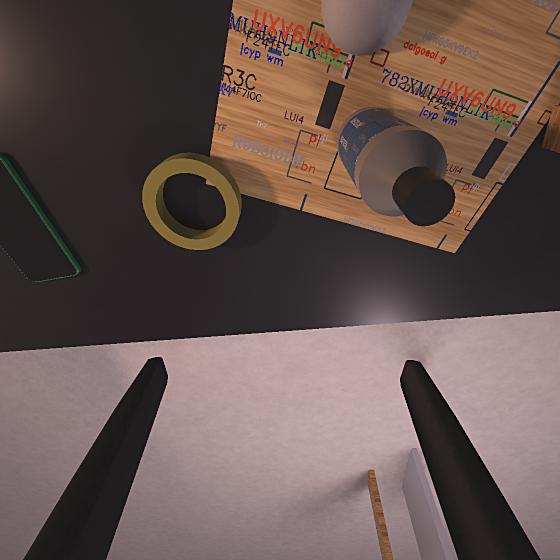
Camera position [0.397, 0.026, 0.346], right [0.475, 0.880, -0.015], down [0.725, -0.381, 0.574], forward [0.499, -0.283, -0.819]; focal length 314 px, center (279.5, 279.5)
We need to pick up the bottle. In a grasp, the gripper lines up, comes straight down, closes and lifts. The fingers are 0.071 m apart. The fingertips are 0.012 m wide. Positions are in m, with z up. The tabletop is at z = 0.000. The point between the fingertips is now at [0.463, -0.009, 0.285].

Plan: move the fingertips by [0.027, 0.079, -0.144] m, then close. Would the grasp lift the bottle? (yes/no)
yes
